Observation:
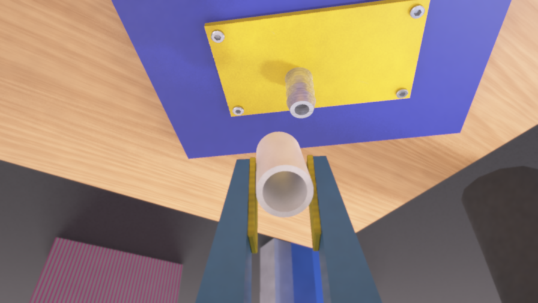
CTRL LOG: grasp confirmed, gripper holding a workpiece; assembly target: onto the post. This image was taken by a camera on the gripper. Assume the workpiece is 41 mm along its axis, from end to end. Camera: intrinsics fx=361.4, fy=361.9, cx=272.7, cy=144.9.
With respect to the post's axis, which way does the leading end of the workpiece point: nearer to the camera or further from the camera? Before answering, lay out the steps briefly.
If it were straight, the workpiece would be seen about 50° from end-on
It's seen about 20° from end-on
Its tail end leans 50 - 20 = 30° nearer to the camera, so its leading end points further from the camera
Final answer: further

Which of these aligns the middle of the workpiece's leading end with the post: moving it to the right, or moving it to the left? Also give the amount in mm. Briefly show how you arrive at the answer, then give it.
Leading end at (278, 152), post at (301, 109)
Gap along the axis ≈ 28.2 mm
Pushed straight on, it lands at (276, 110)
Its miss has a component of 25.0 px to the left
Scale that way ≈ 1.96 px/mm
Offset = 25.0 / 1.96 = 12.8 mm
Final answer: 12.8 mm right

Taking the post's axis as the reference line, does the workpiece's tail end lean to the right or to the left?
right
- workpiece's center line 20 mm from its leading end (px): (281, 169)
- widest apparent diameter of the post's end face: 24 px
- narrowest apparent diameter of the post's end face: 17 px
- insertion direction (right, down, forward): [-0.02, -0.75, 0.66]
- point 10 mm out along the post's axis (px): (303, 123)
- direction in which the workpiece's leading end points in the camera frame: [-0.04, -0.31, 0.95]
